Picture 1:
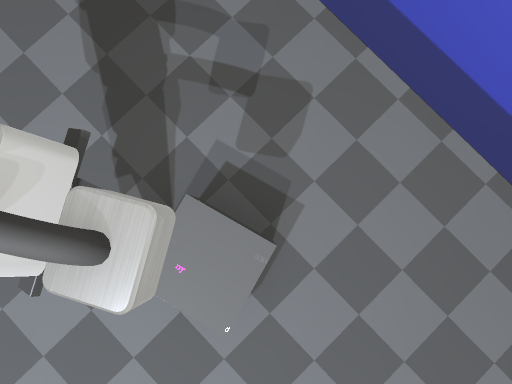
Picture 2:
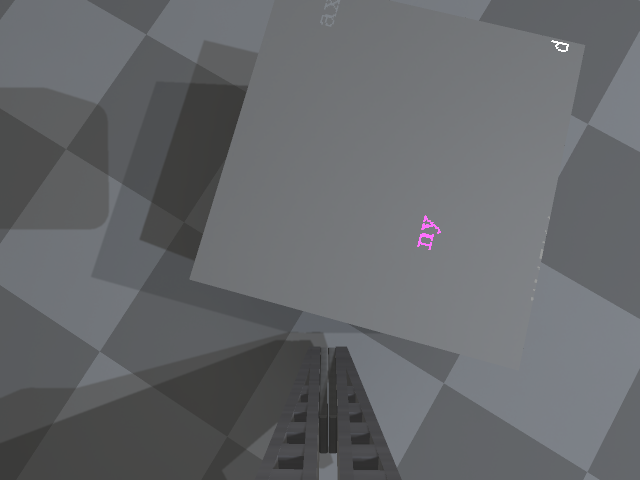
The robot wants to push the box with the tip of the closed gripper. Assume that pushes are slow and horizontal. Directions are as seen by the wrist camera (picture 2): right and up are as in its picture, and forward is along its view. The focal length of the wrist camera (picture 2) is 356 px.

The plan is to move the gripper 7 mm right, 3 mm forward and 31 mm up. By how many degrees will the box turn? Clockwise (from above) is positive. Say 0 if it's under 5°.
0

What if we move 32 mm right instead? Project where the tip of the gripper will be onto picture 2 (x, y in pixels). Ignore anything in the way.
(420, 363)
